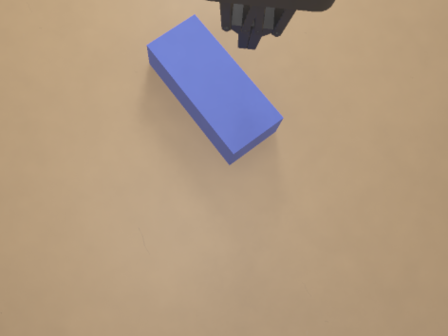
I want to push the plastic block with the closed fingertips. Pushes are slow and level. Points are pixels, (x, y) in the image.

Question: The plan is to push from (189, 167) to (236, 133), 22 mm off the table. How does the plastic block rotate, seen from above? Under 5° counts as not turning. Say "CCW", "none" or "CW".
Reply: CCW
